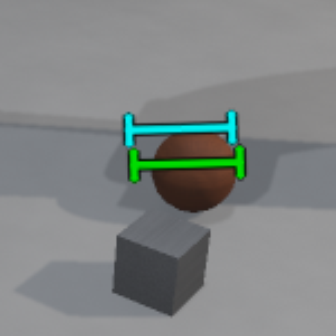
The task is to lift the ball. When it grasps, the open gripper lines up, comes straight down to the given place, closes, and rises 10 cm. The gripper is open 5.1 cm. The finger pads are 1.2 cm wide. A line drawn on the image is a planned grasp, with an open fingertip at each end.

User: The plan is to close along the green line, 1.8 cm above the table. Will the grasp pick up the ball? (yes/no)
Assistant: yes
